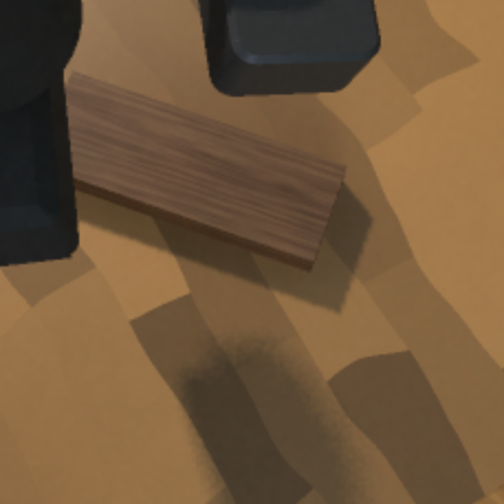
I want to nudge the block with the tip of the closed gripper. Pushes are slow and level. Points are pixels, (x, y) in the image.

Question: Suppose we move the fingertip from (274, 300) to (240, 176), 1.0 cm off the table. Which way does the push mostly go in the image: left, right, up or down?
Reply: up

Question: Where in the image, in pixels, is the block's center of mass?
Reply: (191, 172)

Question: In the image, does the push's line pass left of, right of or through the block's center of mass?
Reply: Right of it

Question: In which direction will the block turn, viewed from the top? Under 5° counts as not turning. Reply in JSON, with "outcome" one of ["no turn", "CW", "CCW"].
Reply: {"outcome": "CCW"}
